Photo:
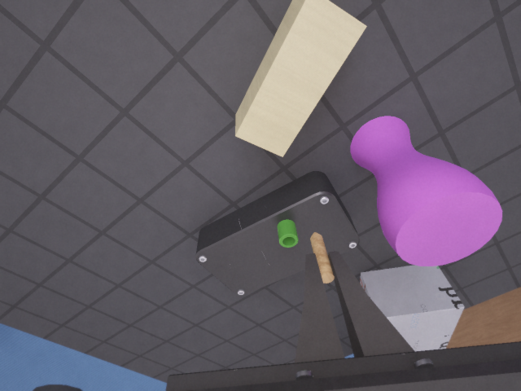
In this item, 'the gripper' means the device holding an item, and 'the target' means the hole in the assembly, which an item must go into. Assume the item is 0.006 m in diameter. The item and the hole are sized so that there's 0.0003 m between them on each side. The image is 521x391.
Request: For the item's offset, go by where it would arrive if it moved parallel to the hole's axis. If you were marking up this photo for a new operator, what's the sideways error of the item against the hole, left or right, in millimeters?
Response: Right, 13.9 mm
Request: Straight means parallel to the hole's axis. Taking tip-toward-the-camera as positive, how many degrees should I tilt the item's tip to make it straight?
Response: 5 degrees
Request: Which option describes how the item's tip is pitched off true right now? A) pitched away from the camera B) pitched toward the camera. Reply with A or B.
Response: A
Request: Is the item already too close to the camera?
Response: Yes
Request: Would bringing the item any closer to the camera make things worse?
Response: Yes
